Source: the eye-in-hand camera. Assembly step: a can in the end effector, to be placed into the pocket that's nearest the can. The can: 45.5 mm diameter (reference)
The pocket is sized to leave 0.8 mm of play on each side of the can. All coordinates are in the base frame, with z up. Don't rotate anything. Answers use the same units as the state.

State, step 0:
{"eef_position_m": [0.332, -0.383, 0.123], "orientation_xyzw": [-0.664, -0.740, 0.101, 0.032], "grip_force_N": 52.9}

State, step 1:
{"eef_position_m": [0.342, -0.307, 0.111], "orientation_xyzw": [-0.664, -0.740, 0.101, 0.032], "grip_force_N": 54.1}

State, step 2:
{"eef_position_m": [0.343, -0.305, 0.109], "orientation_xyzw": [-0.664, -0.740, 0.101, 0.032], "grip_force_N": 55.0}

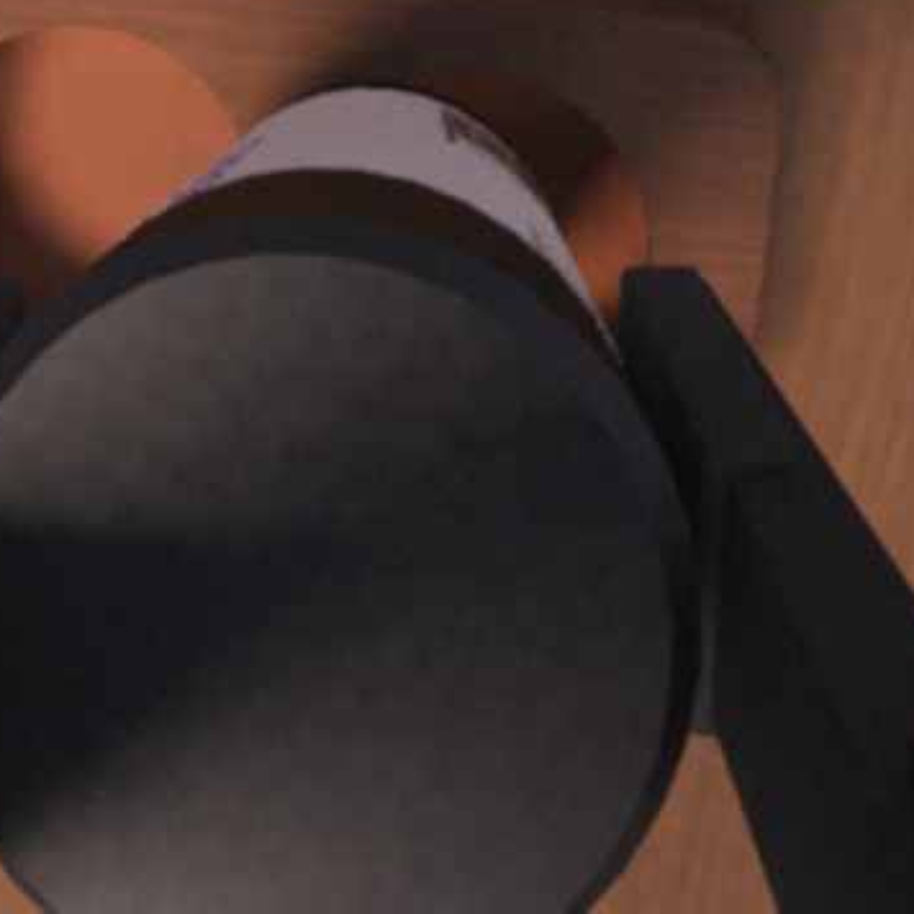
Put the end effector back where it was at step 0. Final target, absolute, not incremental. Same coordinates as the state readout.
[0.332, -0.383, 0.123]
